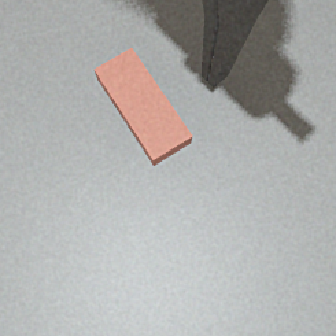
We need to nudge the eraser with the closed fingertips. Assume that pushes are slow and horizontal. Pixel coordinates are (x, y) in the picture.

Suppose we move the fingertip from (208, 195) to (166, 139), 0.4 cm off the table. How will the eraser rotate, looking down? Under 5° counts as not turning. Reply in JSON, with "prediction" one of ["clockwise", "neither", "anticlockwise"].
{"prediction": "neither"}

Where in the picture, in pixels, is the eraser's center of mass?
(142, 106)

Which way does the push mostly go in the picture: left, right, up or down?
up
